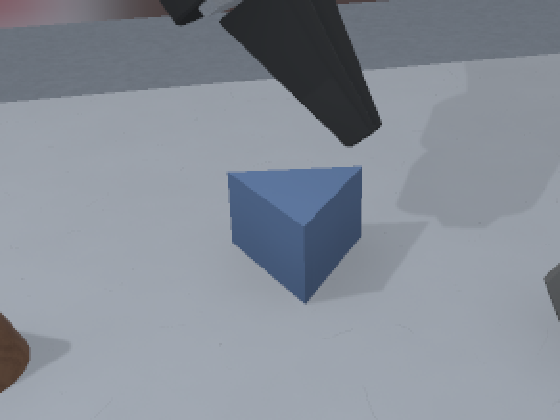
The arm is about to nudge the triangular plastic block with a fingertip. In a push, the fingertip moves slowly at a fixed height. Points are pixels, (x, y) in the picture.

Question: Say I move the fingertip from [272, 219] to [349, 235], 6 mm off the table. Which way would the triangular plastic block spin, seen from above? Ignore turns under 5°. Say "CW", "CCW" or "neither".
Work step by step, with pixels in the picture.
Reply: In the picture, it goes mostly right.
The center of mass is at [298, 223]. Projected to the push's height, it's at [299, 249].
The push's line passes above the center of mass.
Pushing right, above the center of mass, turns it clockwise.
Answer: CW
